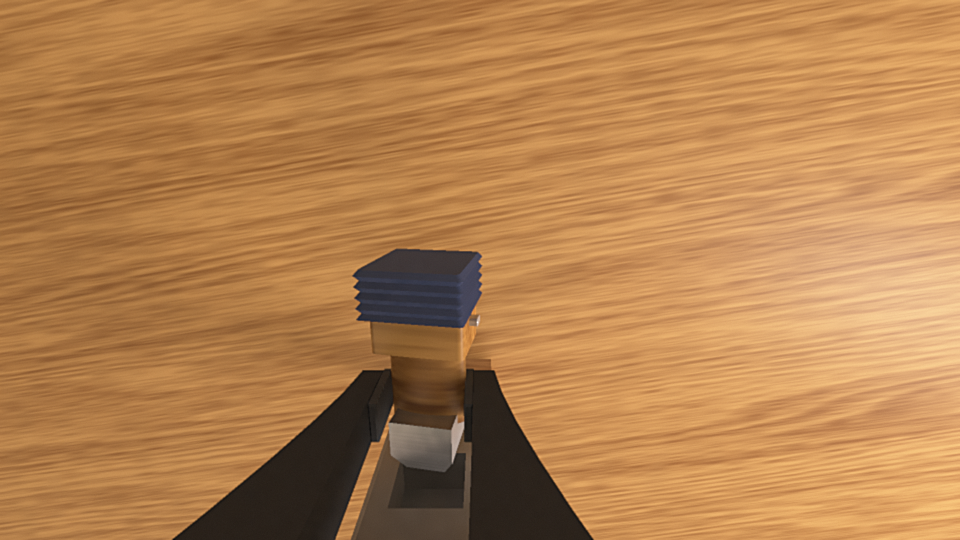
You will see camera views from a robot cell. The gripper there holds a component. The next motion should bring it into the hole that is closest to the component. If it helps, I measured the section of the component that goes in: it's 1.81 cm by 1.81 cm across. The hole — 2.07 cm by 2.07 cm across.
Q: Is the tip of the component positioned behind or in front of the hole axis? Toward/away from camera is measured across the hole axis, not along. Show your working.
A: Tip at (431, 455), hole at (430, 478)
Gap along the axis ≈ 3.1 mm
Pushed straight in, it lands at (431, 463)
Its miss has a component of 14.5 px away from the viewer
Scale that way ≈ 2.51 px/mm
Offset = 14.5 / 2.51 = 5.8 mm
Answer: Behind
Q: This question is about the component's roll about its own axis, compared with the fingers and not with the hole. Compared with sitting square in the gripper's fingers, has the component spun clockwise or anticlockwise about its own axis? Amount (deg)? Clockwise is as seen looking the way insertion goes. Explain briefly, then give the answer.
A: Across its tip, its midline runs from (413, 452) to (449, 457)
Square in the fingers, that would run from (412, 455) to (450, 455)
So it's rolled about 10° clockwise
Answer: Clockwise, 10°
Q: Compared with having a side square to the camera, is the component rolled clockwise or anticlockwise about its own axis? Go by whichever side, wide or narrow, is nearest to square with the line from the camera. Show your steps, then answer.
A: Across its tip, its midline runs from (413, 452) to (449, 457)
Square to the camera, that would run from (412, 457) to (450, 453)
So it's rolled about 19° clockwise
Answer: Clockwise
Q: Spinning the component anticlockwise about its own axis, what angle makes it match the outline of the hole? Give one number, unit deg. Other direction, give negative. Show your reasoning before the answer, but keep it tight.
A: Across its tip, its midline runs from (413, 452) to (449, 457)
Matched to the hole, that would run from (412, 455) to (450, 455)
So it's rolled about 10° clockwise
Answer: 10
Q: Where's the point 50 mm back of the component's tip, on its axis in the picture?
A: (425, 303)
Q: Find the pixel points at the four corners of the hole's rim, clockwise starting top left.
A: (402, 452), (466, 452), (463, 508), (387, 508)
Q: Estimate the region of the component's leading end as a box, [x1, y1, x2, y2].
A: [406, 440, 454, 472]
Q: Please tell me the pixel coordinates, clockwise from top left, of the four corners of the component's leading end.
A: (419, 440), (454, 444), (444, 472), (406, 466)
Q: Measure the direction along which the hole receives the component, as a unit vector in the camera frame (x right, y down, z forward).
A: [0.00, 0.96, 0.26]
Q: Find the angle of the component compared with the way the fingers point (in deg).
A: 90°
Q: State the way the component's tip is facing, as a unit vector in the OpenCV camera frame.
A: [0.00, 0.96, 0.26]
